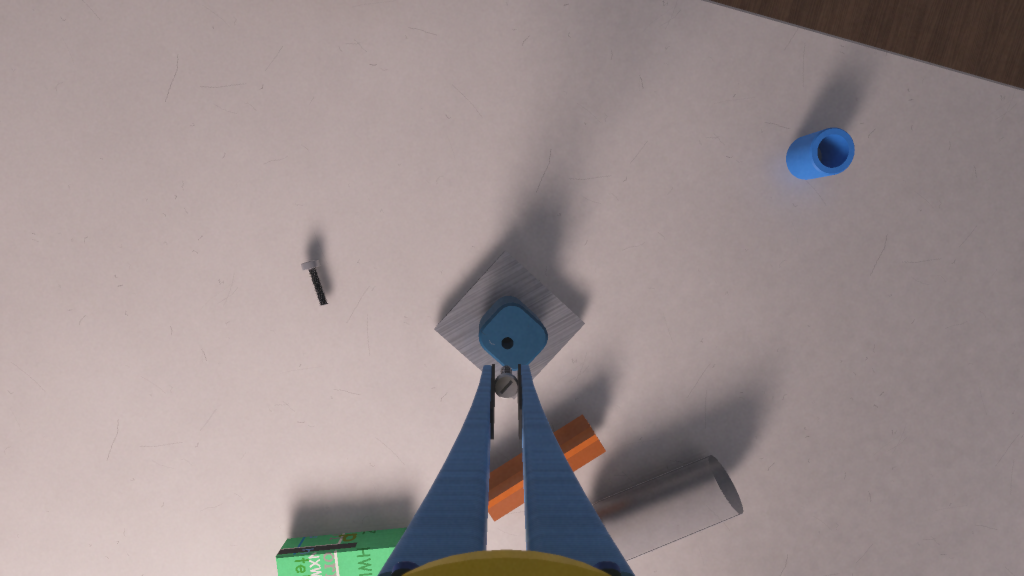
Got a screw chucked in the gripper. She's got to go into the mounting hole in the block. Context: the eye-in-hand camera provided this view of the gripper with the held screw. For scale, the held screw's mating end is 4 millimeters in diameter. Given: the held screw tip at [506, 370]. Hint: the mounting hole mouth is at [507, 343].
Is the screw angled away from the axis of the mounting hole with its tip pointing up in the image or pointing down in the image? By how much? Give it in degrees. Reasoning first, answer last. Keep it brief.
Tip at [506, 370]
10 mm back along its center line: [506, 378]
If it were straight, that would be at [507, 378]
The difference has a component of 0.0 px up in the image
At about 3.0 px/mm, that's 0.0 / 3.0 = 0.0 mm
Its tail end leans asin(0.0 / 10) = 0° that way
Final answer: 0°
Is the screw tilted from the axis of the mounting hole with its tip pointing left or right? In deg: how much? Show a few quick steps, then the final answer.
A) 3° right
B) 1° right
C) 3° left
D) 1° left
Tip at [506, 370]
10 mm back along its center line: [506, 378]
If it were straight, that would be at [507, 378]
The difference has a component of 1.5 px left
At about 3.07 px/mm, that's 1.5 / 3.07 = 0.5 mm
Its tail end leans asin(0.5 / 10) = 3° that way, so its tip points right
Final answer: A
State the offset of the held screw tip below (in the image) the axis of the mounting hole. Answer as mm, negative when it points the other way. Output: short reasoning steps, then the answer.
Tip at [506, 370], mounting hole at [507, 343]
Gap along the axis ≈ 21.7 mm
Pushed straight in, it lands at [503, 356]
Its miss has a component of 12.9 px down in the image
Scale that way ≈ 2.53 px/mm
Offset = 12.9 / 2.53 = 5.1 mm
Final answer: +5.1
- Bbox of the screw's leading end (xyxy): [500, 365, 512, 376]
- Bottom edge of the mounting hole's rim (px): [507, 349]
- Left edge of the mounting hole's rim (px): [501, 343]
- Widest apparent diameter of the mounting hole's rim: 12 px
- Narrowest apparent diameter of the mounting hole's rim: 12 px
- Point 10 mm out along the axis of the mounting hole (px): [508, 348]
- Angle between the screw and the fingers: 22°
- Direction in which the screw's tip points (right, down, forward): [0.00, -0.11, 0.99]
